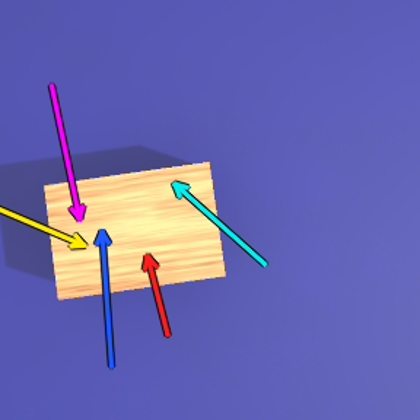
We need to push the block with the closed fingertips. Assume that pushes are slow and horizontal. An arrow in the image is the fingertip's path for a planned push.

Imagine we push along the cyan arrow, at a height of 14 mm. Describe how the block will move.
It slides, and turns counterclockwise by about 20° (seen from above).
